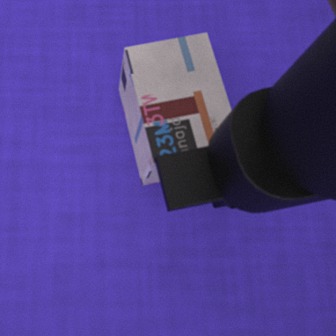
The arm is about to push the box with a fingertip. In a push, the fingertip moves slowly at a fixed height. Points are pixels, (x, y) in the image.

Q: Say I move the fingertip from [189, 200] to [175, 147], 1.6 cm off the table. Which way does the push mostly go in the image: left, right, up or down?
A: up

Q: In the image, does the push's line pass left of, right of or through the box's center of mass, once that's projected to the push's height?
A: Through it

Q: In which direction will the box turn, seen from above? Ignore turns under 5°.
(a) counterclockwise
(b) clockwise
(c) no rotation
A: c
